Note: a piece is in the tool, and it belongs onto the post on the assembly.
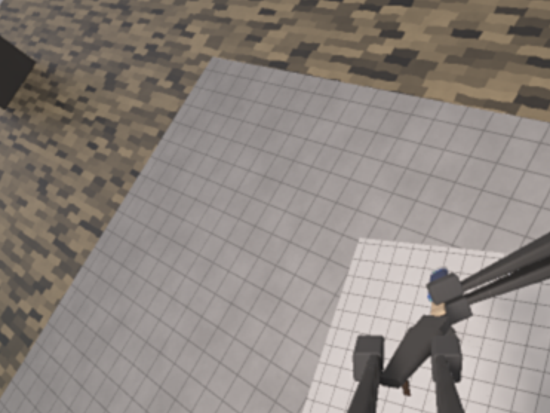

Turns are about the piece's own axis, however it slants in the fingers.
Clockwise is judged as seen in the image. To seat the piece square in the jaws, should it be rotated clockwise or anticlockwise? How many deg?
9° clockwise
